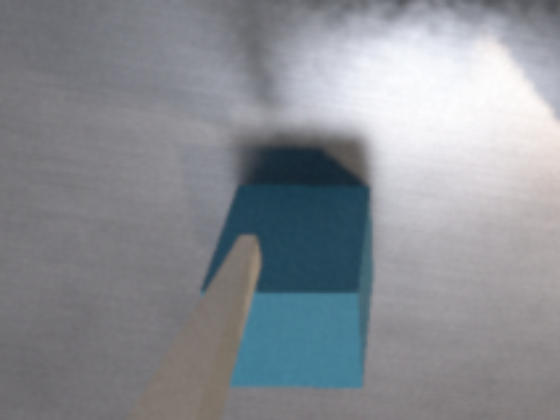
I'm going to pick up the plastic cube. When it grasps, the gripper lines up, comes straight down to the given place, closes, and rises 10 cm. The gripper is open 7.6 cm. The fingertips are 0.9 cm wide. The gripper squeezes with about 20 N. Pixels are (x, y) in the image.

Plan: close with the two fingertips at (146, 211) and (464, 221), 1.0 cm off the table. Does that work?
Yes
